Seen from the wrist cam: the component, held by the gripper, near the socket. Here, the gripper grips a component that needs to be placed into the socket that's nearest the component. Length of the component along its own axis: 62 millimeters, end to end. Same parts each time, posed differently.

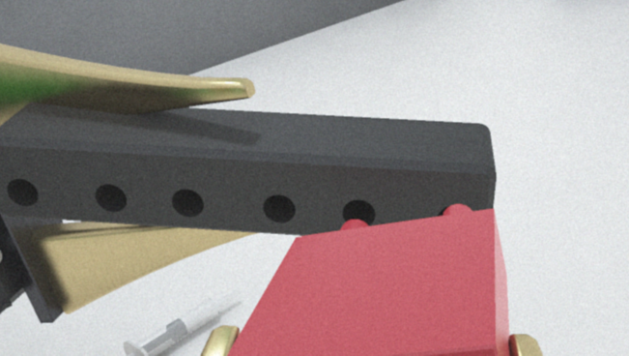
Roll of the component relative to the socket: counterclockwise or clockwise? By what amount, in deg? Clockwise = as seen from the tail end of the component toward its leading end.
15.0° counterclockwise

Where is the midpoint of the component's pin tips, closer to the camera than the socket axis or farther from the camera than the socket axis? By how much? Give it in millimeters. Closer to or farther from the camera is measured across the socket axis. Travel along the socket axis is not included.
8 mm closer

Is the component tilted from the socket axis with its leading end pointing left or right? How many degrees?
4.5° right

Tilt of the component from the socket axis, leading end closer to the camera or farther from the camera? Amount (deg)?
8.3° farther

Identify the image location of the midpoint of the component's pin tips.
[407, 225]

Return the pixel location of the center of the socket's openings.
[406, 217]

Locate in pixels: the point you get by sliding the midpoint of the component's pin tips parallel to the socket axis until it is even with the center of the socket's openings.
[409, 190]

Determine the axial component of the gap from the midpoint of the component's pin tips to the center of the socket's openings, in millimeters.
16

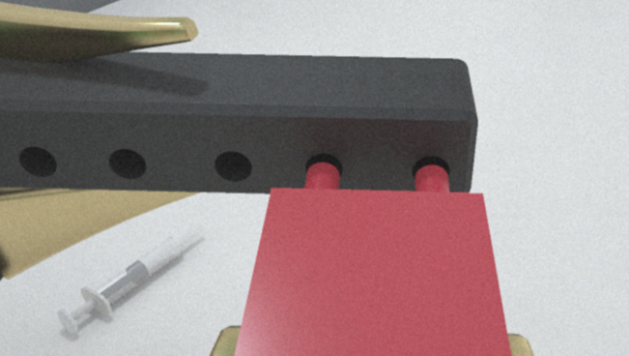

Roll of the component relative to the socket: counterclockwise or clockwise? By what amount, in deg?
0.0°

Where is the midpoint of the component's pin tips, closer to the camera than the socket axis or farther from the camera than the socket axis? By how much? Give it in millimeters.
0 mm

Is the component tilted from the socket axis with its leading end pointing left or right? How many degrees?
0.0°

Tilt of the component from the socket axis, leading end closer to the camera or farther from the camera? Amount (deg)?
0.0°

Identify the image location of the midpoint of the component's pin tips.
[377, 175]

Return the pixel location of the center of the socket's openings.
[377, 170]

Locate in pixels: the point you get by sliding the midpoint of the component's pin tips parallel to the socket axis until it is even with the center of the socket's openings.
[377, 170]

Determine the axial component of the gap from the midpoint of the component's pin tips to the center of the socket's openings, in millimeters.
2

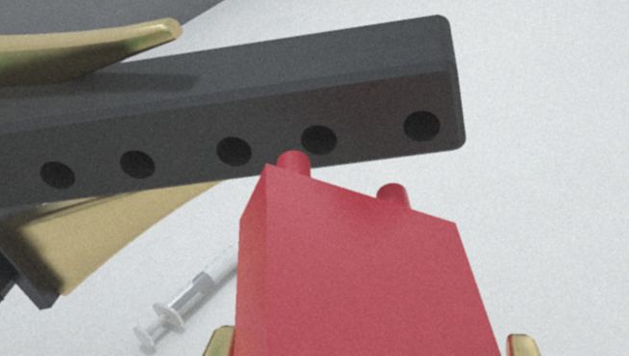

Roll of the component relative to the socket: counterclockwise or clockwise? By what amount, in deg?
35.6° clockwise

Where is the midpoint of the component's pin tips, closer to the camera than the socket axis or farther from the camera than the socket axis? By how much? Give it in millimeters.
6 mm farther

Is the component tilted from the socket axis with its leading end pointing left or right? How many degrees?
8.1° left

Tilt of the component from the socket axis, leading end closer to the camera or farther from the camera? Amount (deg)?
1.4° farther

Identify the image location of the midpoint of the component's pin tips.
[343, 178]

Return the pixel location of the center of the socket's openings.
[369, 133]

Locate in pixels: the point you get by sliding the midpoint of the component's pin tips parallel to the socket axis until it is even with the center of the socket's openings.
[345, 152]

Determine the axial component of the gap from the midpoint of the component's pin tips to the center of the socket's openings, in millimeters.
10

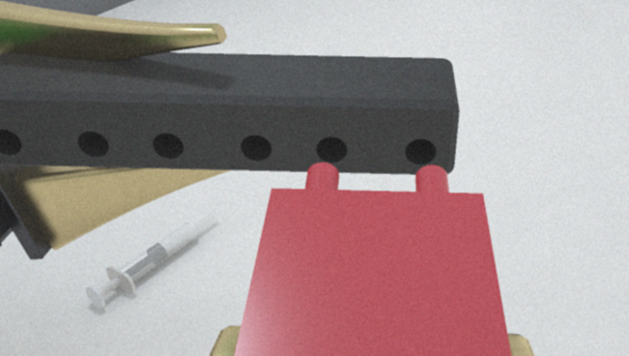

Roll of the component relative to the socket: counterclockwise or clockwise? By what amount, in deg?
0.0°

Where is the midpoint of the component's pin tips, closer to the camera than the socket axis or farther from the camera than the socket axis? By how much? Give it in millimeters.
15 mm closer

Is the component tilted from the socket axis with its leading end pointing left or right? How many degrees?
0.0°

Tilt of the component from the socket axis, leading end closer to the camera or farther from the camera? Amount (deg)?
0.0°

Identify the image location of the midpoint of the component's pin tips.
[377, 175]

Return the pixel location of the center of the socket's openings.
[376, 150]

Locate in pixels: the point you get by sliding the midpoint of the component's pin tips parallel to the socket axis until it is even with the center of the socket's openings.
[378, 102]

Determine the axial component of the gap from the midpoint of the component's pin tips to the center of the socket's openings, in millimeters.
31

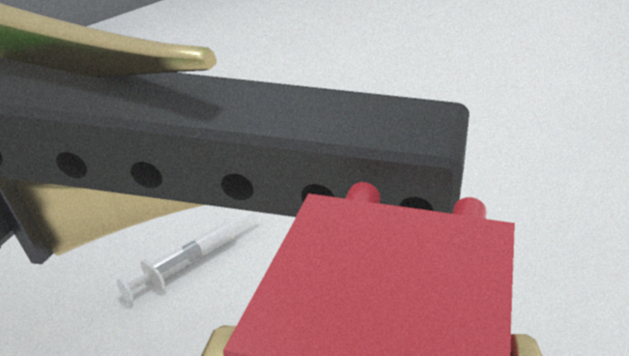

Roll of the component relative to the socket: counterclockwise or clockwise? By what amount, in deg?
0.0°

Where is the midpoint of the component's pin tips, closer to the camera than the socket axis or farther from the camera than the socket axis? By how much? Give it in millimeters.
9 mm closer

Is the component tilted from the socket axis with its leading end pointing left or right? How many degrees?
2.4° right

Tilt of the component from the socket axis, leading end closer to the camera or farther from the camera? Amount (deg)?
9.3° farther

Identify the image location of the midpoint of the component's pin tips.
[416, 202]

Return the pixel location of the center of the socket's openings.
[366, 204]

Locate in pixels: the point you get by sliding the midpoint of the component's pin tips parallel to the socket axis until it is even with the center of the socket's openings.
[420, 186]

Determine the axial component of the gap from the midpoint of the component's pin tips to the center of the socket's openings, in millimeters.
6

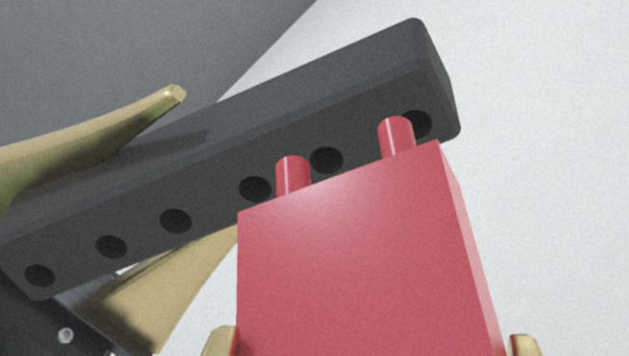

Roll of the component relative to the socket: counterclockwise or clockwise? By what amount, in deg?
2.4° clockwise

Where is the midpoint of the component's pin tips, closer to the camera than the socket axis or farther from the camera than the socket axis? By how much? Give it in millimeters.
11 mm closer

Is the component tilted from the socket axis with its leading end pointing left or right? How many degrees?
6.3° left

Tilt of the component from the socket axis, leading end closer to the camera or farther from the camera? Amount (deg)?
11.4° closer

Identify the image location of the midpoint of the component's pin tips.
[342, 146]

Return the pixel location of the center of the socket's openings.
[370, 142]

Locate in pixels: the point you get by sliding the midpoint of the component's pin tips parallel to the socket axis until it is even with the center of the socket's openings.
[344, 102]

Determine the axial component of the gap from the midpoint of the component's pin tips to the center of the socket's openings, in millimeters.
19

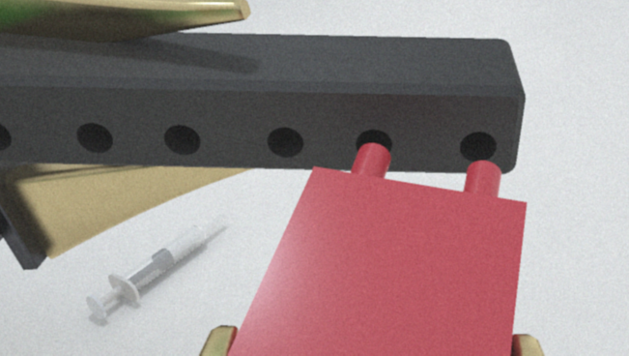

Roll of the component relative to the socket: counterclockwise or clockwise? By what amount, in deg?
0.0°

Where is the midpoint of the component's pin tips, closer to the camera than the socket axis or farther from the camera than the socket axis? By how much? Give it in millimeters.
2 mm closer

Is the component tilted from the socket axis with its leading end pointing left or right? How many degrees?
13.1° right

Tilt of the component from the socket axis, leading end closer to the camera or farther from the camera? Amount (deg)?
4.4° closer

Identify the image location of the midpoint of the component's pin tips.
[429, 163]

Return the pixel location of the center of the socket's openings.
[425, 145]

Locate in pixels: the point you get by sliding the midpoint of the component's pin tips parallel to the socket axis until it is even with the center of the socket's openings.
[427, 136]

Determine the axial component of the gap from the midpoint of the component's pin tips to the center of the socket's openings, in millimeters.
10
